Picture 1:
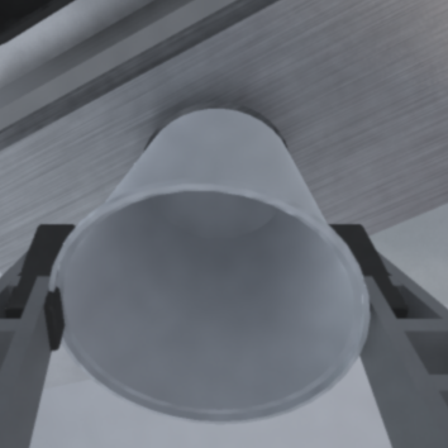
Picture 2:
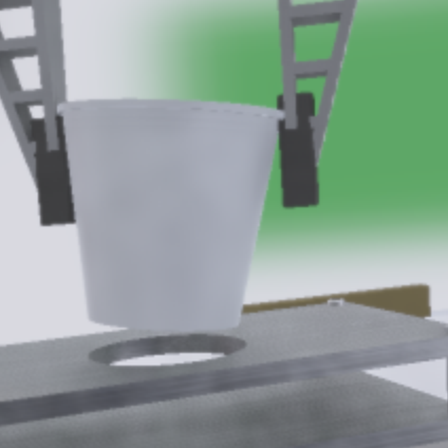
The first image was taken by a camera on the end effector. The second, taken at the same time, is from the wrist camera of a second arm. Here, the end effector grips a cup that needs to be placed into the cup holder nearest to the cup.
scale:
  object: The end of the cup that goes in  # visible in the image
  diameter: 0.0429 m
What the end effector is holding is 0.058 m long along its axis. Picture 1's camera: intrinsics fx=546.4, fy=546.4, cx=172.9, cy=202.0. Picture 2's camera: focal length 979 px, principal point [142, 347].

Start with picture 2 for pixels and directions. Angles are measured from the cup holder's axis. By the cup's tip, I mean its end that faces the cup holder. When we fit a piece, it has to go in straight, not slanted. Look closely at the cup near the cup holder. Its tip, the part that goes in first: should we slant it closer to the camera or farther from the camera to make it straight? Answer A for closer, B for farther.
B
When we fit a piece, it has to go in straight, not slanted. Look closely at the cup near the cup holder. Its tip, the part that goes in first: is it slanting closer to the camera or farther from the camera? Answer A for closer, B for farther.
A
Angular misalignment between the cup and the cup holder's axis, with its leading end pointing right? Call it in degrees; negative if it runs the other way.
-7
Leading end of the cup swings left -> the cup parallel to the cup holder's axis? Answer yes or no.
No
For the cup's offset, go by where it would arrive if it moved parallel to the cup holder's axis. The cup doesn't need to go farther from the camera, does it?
Yes, it does.
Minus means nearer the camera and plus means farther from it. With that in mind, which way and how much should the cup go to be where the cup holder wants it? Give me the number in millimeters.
+2.8 mm
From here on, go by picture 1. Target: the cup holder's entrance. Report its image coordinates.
[215, 174]
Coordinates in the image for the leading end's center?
[217, 178]
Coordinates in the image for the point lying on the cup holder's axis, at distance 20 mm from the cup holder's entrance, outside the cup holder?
[220, 206]
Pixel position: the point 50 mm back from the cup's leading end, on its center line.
[206, 294]
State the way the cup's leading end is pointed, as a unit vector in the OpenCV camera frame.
[0.11, -0.52, 0.84]
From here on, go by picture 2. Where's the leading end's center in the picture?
[163, 320]
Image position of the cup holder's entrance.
[166, 348]
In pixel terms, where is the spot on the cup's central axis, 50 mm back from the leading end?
[170, 141]
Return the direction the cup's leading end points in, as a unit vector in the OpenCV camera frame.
[-0.04, 0.99, 0.15]
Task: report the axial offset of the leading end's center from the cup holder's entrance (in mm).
8.7 mm
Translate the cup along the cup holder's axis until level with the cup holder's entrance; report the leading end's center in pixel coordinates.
[165, 350]
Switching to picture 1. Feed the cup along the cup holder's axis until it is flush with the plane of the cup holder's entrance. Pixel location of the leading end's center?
[215, 166]
